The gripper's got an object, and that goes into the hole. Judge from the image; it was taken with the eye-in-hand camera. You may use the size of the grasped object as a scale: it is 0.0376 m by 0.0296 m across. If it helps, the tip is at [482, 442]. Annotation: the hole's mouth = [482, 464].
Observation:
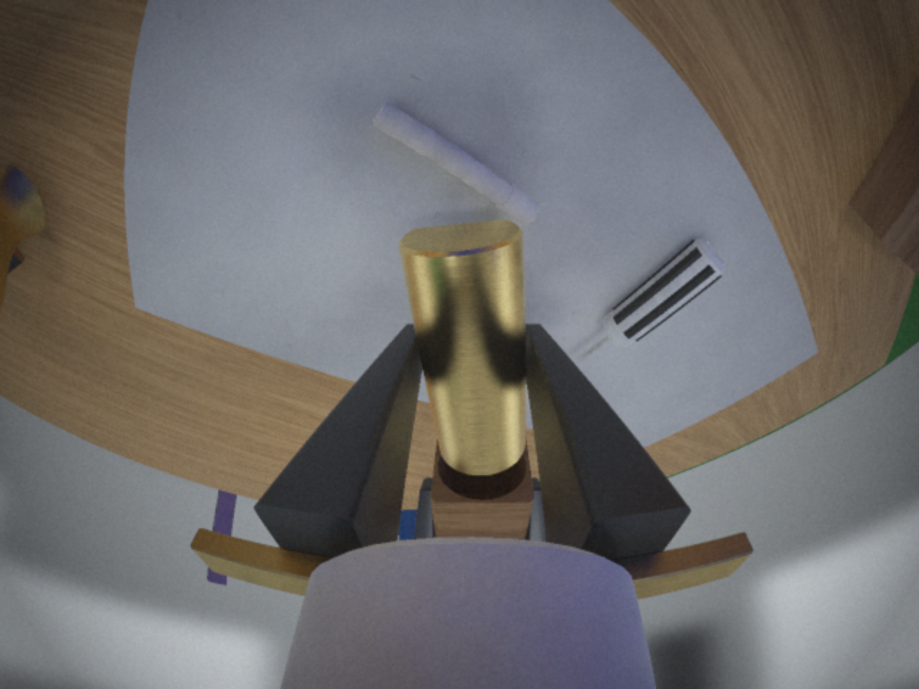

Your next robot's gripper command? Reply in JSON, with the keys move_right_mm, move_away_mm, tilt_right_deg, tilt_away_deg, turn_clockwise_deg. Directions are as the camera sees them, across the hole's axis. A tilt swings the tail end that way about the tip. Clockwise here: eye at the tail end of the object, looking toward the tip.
{"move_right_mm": 0.2, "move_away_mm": -2.5, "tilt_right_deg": 5, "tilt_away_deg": 4, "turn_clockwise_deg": 0}
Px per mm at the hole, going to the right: 2.2
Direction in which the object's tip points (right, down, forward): [0.11, 0.83, 0.55]
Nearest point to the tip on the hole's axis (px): [482, 446]
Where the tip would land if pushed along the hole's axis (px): [482, 460]
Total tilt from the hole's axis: 6.1 degrees
